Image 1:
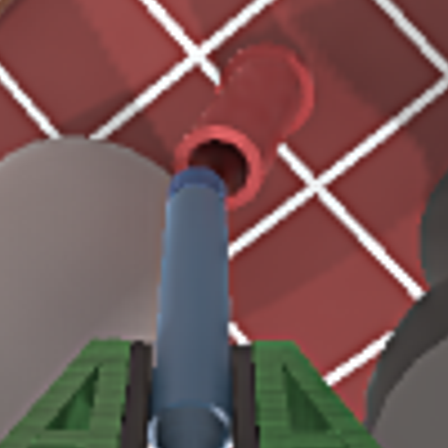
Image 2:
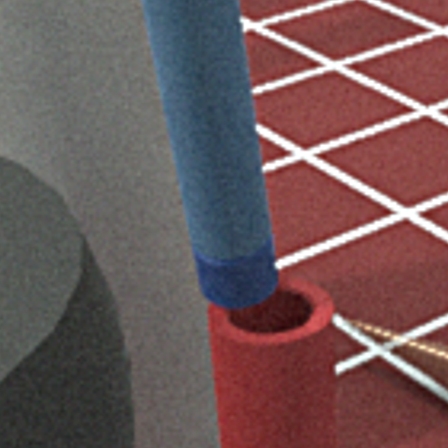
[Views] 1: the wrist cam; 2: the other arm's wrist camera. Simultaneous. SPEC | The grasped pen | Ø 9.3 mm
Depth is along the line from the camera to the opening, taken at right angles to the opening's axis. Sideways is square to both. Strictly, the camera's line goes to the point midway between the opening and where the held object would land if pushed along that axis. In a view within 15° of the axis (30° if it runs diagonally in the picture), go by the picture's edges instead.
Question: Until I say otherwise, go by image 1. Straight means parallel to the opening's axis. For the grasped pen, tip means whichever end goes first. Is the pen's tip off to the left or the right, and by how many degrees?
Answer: The left, 11°
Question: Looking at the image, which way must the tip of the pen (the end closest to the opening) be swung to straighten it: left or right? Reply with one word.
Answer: right
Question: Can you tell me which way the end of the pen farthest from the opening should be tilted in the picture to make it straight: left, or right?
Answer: Left
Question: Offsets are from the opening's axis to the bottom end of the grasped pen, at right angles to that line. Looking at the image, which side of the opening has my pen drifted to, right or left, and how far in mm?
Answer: Left, 0.8 mm
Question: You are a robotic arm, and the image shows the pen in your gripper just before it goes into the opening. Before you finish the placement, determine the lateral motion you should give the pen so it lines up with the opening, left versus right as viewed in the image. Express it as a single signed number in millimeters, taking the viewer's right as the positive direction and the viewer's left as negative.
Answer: +0.8 mm
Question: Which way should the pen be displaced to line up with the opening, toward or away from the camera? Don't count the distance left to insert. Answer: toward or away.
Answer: toward
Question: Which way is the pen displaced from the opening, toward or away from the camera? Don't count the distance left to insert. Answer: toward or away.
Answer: away
